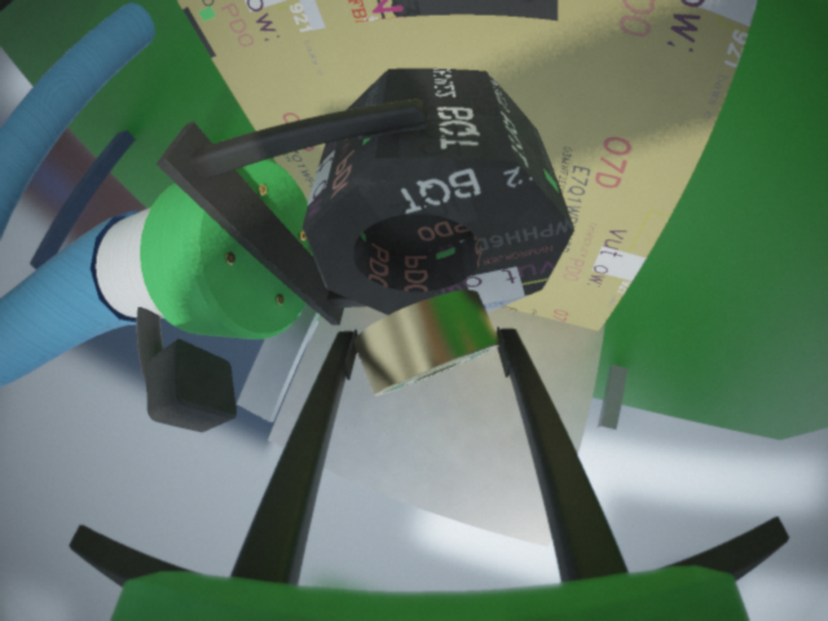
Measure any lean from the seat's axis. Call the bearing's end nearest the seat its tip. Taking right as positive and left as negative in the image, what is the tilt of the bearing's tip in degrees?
-21.6°
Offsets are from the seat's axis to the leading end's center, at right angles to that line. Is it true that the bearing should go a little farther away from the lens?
No
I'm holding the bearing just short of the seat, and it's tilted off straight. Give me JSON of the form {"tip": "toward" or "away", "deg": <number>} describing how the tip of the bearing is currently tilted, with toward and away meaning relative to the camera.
{"tip": "toward", "deg": 14.3}
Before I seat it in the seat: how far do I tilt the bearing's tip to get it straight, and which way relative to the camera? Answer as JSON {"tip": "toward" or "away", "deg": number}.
{"tip": "away", "deg": 14.3}
